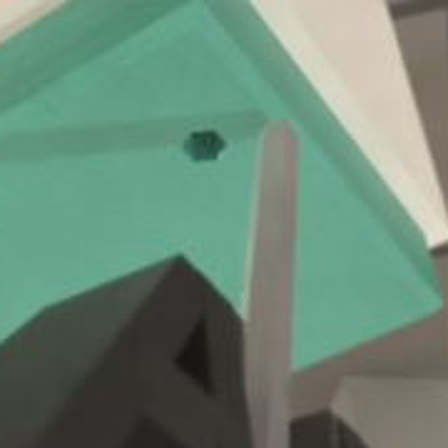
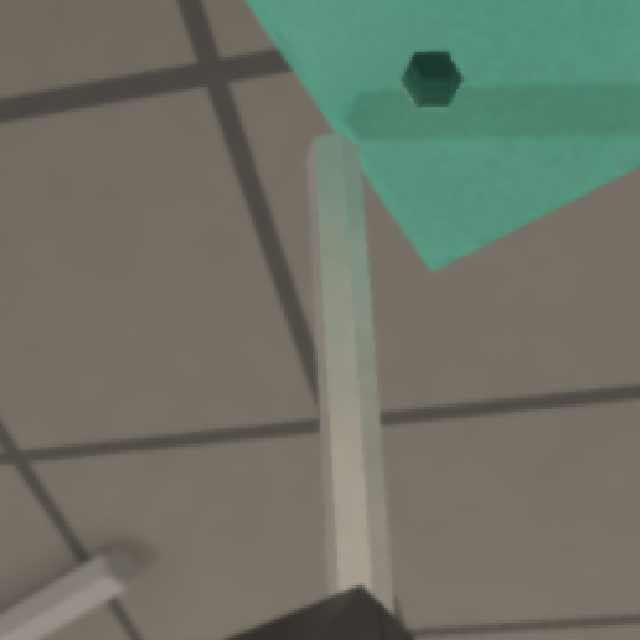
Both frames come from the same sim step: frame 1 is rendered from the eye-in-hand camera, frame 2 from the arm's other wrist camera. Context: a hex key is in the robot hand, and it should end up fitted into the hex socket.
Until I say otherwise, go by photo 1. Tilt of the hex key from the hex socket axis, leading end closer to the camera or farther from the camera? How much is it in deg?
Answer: 17° farther

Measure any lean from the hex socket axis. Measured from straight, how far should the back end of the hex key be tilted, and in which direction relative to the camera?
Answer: 17°, away from the camera

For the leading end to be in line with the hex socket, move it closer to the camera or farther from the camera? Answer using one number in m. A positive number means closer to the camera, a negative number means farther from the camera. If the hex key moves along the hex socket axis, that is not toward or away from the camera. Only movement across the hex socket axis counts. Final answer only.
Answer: -0.003

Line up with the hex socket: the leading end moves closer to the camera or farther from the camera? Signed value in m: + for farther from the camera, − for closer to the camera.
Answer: 0.003

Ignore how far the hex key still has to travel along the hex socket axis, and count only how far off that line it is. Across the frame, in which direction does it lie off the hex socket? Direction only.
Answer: right

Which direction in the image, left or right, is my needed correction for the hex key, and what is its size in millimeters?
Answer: Left, 7 mm

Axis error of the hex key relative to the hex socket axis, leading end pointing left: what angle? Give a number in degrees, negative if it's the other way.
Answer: -7

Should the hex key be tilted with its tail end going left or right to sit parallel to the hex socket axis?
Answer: Right
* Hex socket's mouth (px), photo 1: (204, 147)
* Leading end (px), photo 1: (278, 136)
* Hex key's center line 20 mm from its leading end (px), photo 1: (270, 250)
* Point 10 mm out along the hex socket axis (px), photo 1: (211, 222)
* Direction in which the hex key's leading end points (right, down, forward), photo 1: [0.07, -0.56, 0.82]
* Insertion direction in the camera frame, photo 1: [-0.08, -0.77, 0.63]
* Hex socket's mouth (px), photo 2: (431, 80)
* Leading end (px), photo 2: (332, 150)
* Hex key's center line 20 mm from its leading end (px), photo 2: (347, 392)
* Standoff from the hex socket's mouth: 0.003 m
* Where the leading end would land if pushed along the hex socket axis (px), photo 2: (337, 128)
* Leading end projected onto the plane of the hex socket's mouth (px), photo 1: (275, 114)
